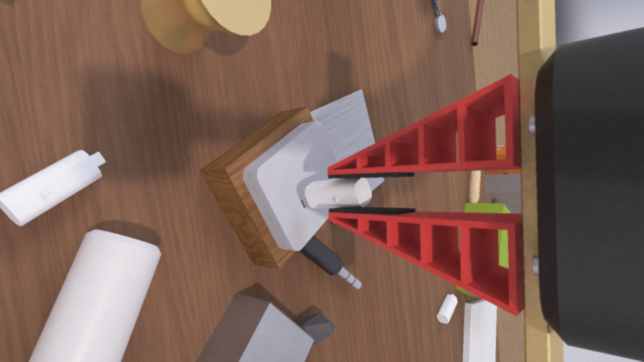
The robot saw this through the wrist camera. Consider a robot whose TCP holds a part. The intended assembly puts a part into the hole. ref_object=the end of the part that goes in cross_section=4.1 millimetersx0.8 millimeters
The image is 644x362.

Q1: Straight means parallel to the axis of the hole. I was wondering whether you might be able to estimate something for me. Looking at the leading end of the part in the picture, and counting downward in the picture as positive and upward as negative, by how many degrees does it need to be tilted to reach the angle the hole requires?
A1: -2.4°
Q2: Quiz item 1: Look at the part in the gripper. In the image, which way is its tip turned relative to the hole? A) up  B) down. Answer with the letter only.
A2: B
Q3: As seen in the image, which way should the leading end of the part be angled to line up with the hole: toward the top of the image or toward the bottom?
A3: top
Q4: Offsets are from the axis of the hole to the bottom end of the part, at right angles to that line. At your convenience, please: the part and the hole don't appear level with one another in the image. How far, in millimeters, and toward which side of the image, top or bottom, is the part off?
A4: Toward the top, 4 mm
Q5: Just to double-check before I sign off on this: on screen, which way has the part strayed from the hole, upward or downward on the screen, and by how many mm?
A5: Upward, 4 mm
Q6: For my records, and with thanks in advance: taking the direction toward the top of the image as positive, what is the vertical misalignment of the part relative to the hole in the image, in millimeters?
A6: +4 mm
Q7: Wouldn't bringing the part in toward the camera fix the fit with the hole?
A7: No
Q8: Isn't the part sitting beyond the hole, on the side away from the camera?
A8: No
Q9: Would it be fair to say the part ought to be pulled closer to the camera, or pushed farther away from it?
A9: pushed
